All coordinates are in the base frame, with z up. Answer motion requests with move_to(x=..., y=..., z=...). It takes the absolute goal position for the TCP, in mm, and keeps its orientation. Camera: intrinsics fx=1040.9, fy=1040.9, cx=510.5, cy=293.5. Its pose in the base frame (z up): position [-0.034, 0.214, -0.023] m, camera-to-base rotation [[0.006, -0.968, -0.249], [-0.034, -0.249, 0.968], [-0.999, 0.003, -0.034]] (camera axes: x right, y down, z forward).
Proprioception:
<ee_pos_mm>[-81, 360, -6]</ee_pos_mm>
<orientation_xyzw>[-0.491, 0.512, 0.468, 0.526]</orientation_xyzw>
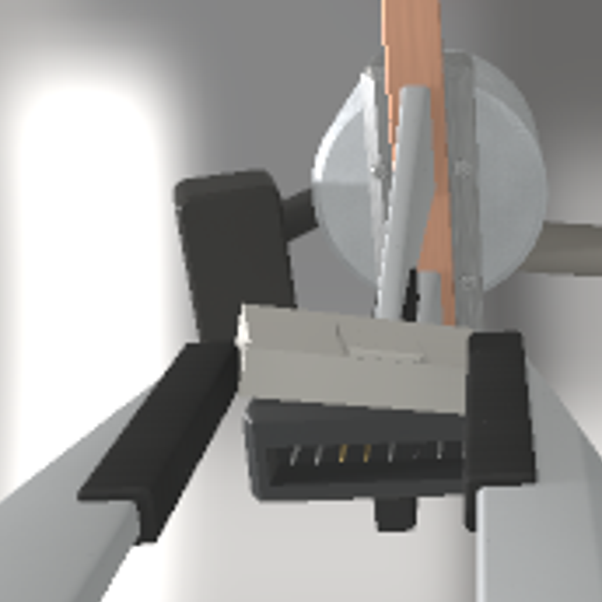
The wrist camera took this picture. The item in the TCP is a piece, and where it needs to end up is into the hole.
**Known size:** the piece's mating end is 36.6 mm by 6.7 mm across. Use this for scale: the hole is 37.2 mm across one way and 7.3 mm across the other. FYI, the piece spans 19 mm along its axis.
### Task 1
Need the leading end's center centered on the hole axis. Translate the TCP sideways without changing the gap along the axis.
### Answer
move_to(x=-106, y=362, z=-8)
